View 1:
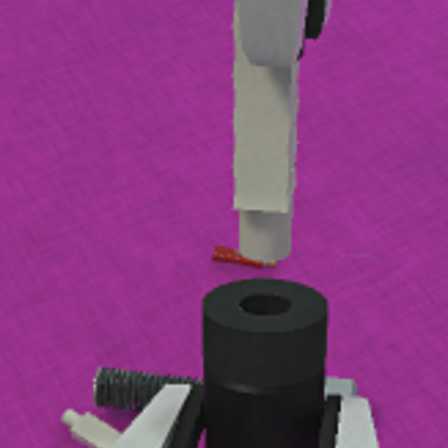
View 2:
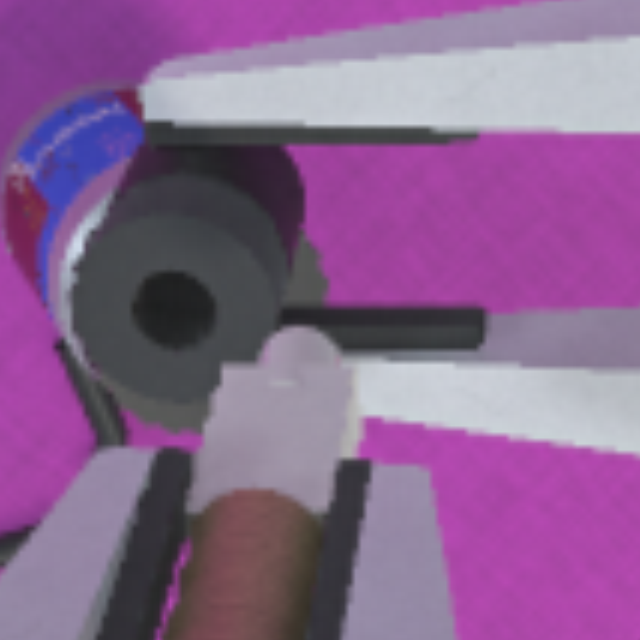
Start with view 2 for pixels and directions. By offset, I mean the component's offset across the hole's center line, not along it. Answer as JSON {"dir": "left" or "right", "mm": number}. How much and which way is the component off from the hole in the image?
{"dir": "right", "mm": 10}

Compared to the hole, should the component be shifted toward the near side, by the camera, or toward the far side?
Toward the far side, 5 mm.

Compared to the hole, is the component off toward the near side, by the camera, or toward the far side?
Toward the near side, 5 mm.
